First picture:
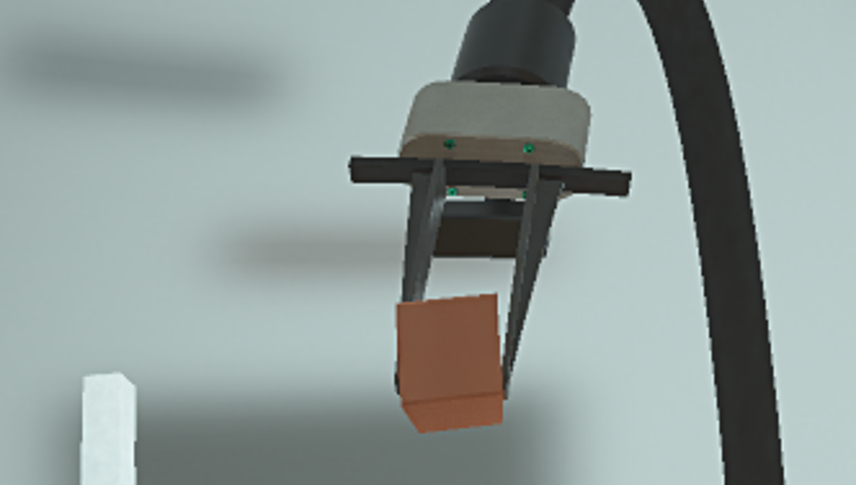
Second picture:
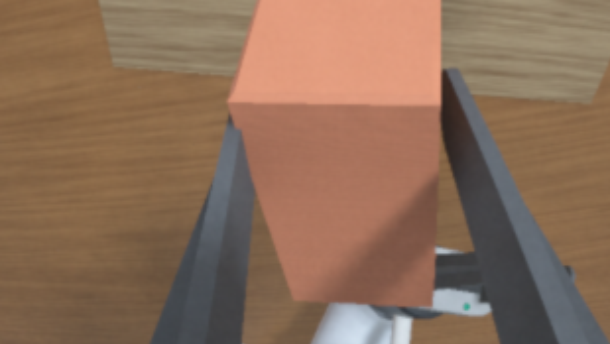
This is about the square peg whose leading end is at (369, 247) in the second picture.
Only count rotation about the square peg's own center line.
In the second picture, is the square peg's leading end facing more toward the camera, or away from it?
Away
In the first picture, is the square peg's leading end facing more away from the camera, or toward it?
Toward
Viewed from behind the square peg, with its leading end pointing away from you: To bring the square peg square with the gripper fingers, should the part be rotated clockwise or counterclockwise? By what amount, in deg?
9 degrees counterclockwise
